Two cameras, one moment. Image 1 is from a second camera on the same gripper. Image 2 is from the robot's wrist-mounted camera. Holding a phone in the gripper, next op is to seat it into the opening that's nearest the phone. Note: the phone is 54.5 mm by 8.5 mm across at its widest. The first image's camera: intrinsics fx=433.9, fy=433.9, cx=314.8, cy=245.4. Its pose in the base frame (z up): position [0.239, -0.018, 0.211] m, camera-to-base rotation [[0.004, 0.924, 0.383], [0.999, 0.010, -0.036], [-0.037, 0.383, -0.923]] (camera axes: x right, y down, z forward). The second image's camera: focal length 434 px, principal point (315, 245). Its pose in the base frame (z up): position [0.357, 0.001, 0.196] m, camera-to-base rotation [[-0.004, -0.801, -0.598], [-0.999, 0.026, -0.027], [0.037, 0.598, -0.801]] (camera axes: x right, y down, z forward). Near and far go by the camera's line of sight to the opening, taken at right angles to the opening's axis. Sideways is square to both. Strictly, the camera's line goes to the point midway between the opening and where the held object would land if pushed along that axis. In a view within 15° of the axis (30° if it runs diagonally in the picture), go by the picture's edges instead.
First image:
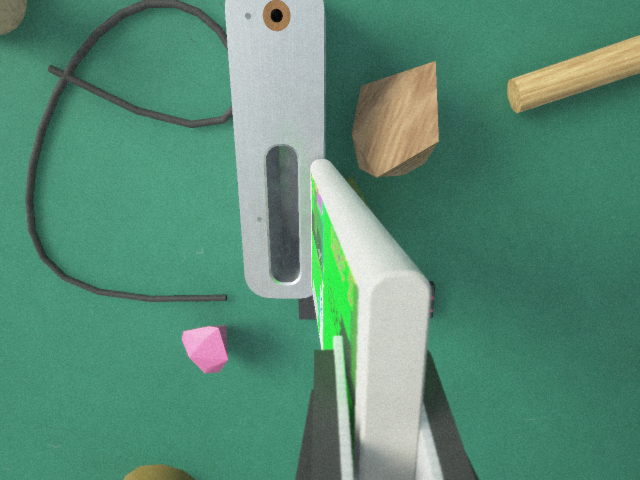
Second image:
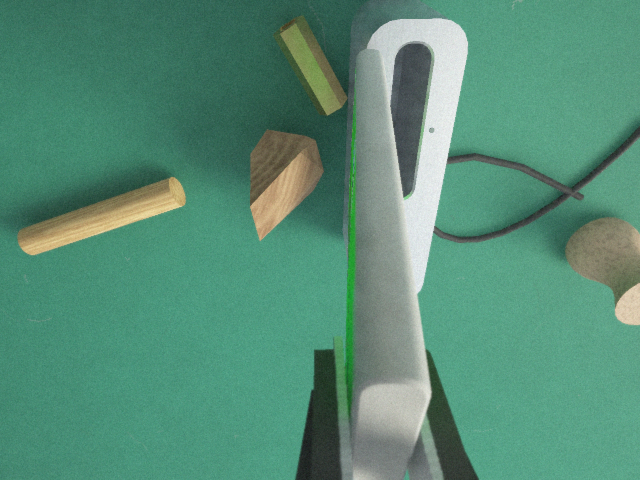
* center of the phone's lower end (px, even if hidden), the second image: (364, 130)
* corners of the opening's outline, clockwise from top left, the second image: (396, 44), (434, 44), (411, 199), (381, 200)
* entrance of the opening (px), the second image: (404, 130)
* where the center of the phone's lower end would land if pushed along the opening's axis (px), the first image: (322, 224)
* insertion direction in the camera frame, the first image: [0.04, -0.38, 0.92]
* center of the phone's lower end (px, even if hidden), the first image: (321, 229)
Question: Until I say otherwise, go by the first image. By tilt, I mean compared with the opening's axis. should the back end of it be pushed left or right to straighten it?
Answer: left
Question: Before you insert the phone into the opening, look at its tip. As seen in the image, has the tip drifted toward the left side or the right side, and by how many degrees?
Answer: The left side, 5 degrees
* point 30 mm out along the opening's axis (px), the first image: (274, 248)
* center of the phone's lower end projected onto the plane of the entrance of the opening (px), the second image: (362, 125)
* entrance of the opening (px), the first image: (283, 219)
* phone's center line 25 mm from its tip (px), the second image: (365, 167)
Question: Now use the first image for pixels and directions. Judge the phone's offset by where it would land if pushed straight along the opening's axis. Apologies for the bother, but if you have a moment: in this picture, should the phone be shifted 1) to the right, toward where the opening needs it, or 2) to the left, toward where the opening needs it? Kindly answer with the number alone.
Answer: 2
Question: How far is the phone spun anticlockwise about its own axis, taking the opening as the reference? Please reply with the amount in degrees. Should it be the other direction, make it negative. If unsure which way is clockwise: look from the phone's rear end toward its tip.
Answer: 0
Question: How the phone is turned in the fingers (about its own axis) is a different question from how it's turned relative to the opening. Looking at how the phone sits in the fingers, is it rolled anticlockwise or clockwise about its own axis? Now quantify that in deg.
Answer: 0°
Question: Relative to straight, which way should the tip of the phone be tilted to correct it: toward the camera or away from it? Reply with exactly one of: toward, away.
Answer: toward
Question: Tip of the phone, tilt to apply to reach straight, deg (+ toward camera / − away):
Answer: 6°
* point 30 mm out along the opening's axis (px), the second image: (424, 168)
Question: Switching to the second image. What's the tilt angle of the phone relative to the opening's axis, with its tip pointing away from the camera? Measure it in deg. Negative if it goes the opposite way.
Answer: -1
